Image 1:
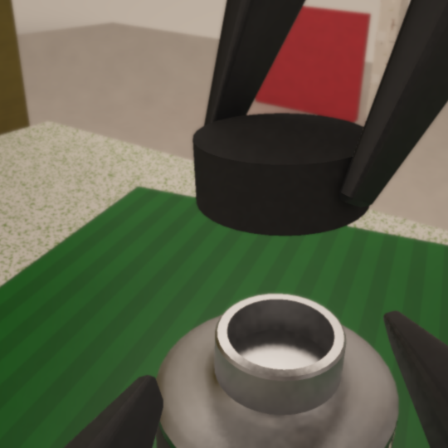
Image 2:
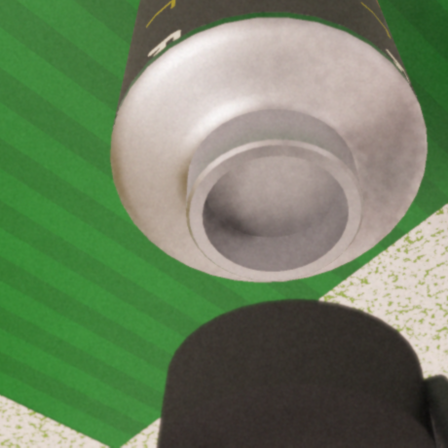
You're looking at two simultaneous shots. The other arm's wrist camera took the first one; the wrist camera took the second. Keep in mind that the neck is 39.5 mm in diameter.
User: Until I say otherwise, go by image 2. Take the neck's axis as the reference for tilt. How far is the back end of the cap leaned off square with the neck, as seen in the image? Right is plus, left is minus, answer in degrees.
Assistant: -4°
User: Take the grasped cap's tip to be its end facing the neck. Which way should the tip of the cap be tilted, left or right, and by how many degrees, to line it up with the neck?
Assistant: Left, 4 degrees
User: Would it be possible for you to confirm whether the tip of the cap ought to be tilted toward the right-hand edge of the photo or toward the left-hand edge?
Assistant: It ought to be tilted toward the left-hand edge.
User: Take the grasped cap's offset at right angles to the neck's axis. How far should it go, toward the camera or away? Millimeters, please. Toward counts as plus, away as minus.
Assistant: +2.9 mm
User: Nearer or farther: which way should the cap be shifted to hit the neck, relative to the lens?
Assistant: Nearer
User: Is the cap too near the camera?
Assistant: No
